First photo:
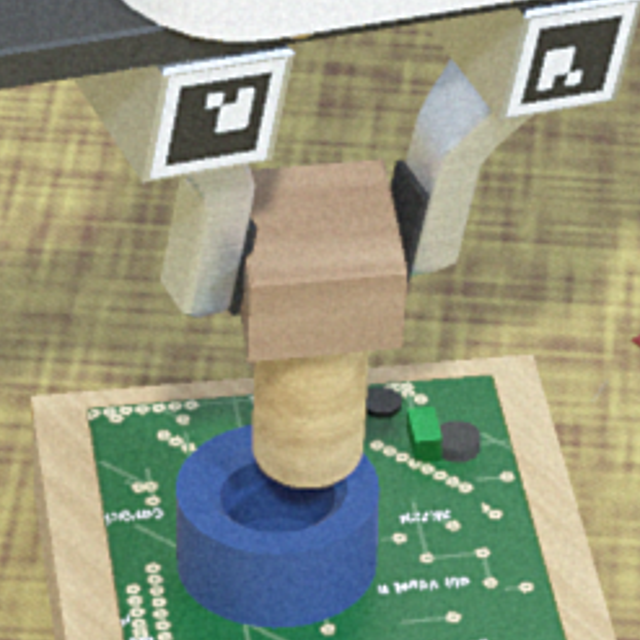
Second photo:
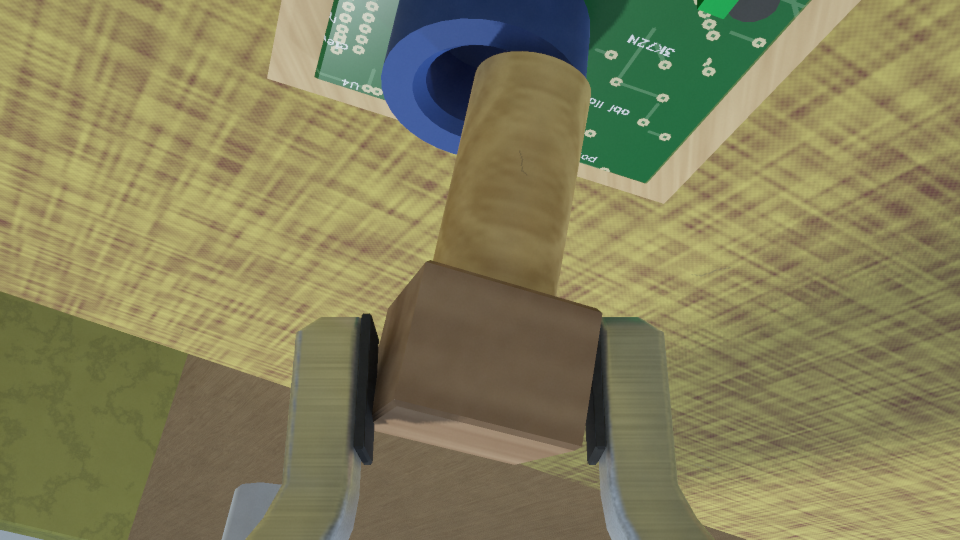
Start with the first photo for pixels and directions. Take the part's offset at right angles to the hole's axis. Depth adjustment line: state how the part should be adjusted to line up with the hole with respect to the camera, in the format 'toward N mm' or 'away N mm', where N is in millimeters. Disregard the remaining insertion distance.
toward 6.9 mm
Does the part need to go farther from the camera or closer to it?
Closer to the camera, by 6.9 mm.
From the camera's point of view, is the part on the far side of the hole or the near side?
The far side
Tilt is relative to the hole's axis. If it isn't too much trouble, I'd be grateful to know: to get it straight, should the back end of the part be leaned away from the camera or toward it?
Away
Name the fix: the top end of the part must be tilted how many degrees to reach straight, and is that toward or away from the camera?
11 degrees away from the camera
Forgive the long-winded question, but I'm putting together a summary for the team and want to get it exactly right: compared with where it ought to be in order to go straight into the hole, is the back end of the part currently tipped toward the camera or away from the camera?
Toward
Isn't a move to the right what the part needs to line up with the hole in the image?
No
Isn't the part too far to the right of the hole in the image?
Yes
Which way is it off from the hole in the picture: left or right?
Right
